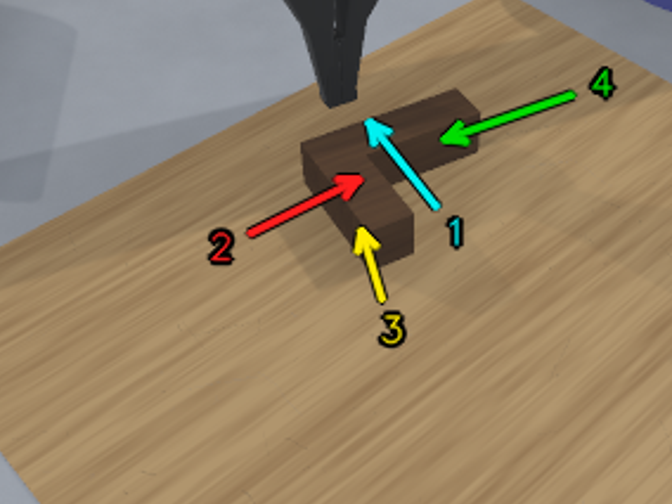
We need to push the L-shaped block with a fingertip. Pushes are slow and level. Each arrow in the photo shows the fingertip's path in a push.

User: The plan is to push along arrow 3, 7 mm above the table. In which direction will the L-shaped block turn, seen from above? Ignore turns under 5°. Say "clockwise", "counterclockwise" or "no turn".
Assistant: clockwise
